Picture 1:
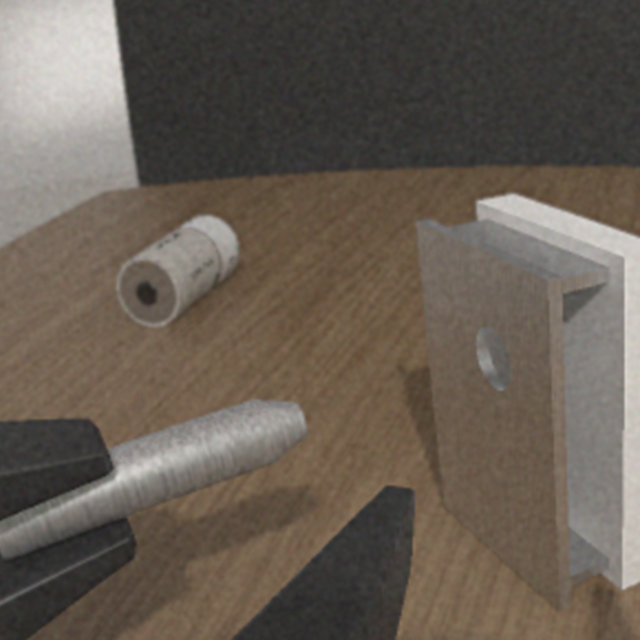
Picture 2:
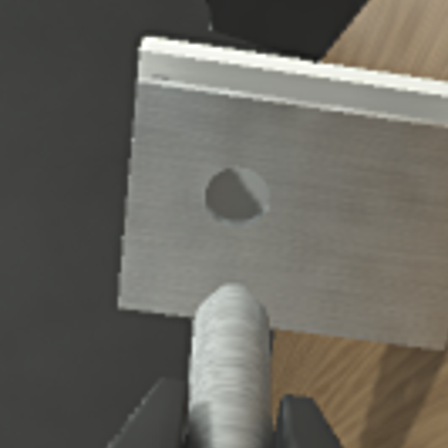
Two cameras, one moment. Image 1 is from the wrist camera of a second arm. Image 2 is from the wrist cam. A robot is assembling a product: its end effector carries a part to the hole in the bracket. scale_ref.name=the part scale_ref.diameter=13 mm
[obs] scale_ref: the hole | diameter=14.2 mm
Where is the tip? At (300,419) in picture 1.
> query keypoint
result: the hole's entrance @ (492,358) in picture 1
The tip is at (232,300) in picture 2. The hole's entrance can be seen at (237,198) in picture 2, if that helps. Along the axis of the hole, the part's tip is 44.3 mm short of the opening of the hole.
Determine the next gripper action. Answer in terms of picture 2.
It's lined up and straight, so guide it straight in.
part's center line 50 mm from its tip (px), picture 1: (57,504)
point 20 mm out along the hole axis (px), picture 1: (409,384)
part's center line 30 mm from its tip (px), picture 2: (229,400)
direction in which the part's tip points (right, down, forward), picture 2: [0.01, -0.56, 0.83]
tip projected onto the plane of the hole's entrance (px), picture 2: (237,197)
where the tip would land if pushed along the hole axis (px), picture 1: (493,358)

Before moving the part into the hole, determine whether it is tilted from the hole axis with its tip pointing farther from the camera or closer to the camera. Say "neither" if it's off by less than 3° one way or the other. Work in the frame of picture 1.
neither
